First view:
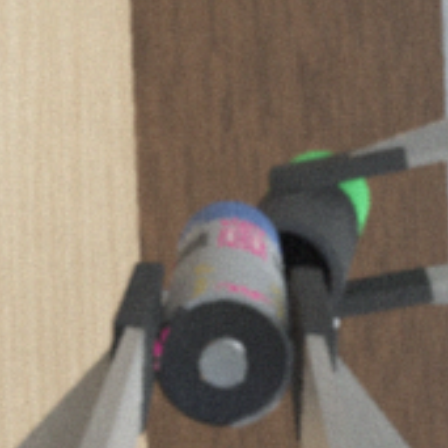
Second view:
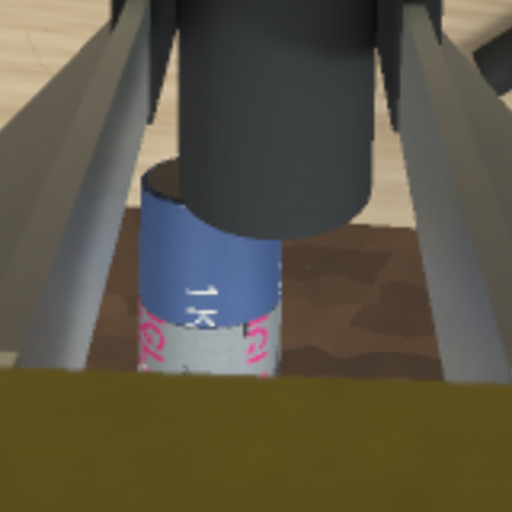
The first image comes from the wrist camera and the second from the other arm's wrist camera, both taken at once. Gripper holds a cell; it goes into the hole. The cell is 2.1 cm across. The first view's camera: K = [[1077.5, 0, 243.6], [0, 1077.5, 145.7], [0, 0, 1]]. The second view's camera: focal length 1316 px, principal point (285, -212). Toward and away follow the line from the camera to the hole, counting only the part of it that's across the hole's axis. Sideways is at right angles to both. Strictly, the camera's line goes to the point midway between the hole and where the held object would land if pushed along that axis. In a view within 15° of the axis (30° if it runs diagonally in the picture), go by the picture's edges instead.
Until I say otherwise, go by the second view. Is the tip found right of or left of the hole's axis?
Left
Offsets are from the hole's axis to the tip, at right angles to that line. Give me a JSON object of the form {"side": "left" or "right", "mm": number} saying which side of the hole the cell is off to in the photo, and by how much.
{"side": "left", "mm": 9.2}
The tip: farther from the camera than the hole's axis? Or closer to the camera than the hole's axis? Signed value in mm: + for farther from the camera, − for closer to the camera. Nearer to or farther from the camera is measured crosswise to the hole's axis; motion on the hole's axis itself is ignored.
9.1
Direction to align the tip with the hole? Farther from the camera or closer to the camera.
Closer
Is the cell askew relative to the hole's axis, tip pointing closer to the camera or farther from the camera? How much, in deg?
Farther, 11°
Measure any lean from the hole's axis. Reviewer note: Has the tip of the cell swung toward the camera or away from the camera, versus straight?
The tip has swung 11° away from the camera.
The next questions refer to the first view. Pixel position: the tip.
(228, 249)
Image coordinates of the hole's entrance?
(280, 279)
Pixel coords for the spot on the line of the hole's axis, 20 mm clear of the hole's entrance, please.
(266, 309)
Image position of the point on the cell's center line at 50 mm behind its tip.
(225, 320)
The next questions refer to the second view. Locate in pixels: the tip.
(211, 177)
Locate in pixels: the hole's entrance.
(275, 183)
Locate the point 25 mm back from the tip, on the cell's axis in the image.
(210, 340)
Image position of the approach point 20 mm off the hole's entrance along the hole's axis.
(274, 305)
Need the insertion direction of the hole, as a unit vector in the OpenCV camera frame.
[0.01, -0.96, -0.27]
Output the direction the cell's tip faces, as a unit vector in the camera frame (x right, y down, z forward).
[0.01, -1.00, -0.08]
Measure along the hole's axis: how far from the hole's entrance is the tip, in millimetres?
4.7 mm
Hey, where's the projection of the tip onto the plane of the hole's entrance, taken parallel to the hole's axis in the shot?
(211, 148)
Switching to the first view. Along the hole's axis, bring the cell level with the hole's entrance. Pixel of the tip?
(232, 243)
